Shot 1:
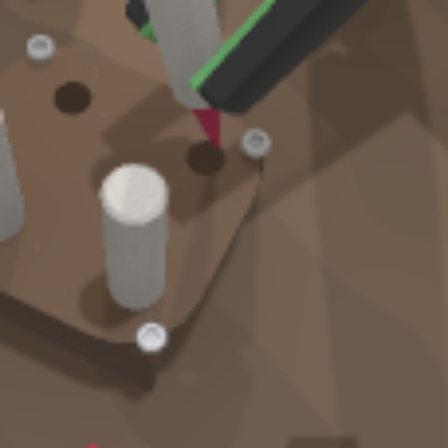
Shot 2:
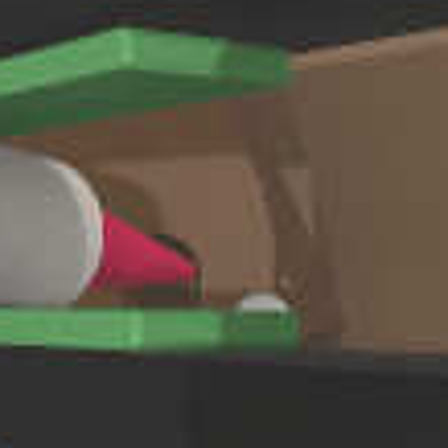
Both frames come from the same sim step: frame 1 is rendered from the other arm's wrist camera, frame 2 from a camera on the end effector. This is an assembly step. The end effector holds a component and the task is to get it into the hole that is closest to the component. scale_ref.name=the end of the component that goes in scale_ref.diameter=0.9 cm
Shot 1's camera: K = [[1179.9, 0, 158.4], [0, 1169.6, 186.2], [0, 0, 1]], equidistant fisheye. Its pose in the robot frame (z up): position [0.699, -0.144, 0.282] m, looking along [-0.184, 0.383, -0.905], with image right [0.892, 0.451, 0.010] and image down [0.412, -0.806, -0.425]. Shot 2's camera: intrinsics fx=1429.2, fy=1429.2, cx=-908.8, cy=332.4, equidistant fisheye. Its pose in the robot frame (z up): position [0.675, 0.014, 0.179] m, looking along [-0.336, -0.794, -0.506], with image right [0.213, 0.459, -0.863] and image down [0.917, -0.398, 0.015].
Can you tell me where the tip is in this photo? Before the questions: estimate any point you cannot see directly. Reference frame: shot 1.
[216, 144]
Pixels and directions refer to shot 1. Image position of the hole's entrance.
[206, 158]
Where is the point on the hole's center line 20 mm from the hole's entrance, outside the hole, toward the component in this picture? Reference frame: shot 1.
[210, 118]
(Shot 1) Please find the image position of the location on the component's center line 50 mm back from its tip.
[189, 40]
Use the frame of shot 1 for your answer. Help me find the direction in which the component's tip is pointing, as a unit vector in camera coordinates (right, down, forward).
[0.15, 0.39, 0.91]
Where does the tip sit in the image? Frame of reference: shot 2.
[188, 271]
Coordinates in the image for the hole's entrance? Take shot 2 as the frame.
[160, 280]
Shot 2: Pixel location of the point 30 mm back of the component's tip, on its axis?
[48, 239]
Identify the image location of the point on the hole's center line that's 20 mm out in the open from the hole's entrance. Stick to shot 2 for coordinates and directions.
[99, 277]
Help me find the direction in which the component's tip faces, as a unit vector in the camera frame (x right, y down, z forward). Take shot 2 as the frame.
[0.93, 0.06, 0.37]
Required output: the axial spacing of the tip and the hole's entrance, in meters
0.002 m
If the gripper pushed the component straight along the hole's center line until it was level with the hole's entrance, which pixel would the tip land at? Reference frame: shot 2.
[192, 272]
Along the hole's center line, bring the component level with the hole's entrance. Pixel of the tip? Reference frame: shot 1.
[215, 147]
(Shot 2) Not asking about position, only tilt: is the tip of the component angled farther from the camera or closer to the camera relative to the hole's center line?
closer
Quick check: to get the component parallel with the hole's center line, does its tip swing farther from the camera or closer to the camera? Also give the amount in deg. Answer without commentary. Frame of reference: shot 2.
farther, 9°
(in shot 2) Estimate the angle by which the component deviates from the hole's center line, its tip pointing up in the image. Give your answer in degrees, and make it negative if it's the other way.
-3
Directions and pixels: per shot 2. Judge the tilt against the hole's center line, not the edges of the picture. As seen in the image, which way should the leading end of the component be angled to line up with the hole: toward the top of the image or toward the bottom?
top
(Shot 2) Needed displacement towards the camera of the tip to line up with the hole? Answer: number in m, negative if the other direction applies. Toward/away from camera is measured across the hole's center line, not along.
-0.004
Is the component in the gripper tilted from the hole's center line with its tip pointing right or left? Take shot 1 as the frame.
right
